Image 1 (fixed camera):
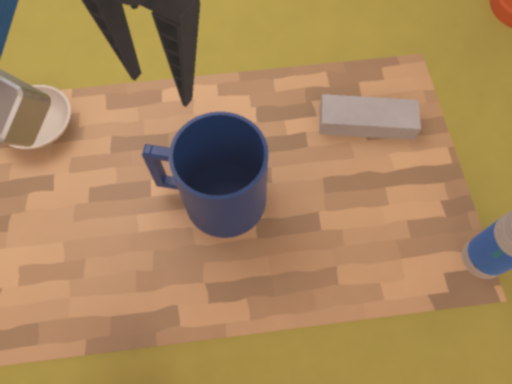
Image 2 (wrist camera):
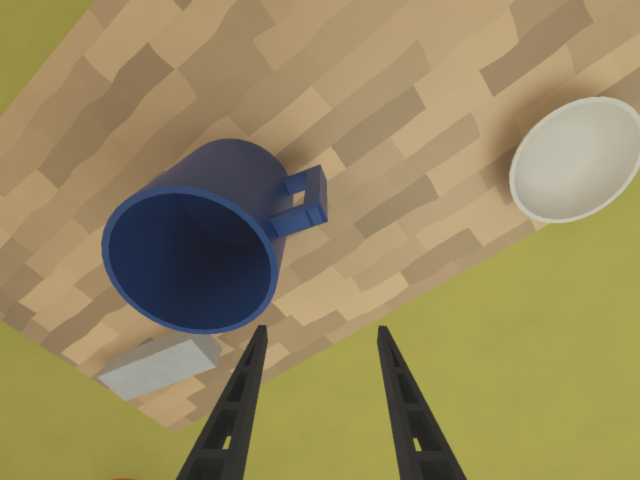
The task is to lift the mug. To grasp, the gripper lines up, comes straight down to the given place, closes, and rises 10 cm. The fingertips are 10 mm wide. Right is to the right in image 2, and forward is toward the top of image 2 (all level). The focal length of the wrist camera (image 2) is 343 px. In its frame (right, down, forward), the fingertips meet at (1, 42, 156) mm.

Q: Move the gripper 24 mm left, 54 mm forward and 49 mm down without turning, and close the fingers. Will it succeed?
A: No

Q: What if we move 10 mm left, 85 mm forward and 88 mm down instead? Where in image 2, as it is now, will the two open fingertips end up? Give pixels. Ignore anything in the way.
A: (260, 108) and (349, 108)

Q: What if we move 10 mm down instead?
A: (270, 317) and (374, 318)

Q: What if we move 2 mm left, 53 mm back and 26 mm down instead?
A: (277, 369) and (361, 370)

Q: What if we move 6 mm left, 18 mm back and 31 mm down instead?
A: (267, 318) and (356, 319)
